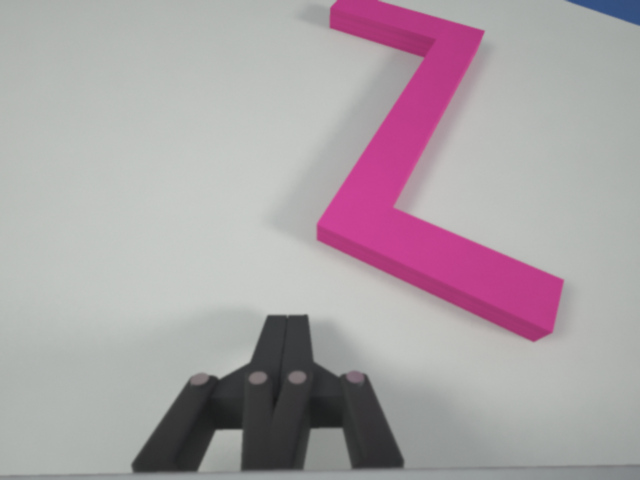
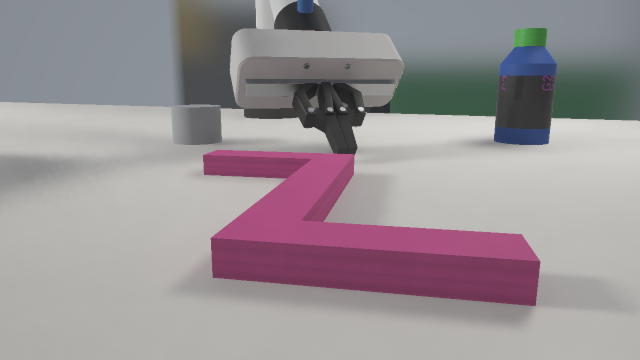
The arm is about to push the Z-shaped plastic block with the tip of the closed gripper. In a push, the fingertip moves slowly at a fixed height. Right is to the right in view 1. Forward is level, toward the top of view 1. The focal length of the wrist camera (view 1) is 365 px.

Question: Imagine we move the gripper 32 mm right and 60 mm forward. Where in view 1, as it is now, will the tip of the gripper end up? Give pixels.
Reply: (366, 195)

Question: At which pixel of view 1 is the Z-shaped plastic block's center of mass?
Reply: (414, 118)

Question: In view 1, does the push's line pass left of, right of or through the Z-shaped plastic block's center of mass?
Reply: Through it

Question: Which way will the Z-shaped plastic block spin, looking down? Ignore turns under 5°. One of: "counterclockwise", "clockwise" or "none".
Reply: none
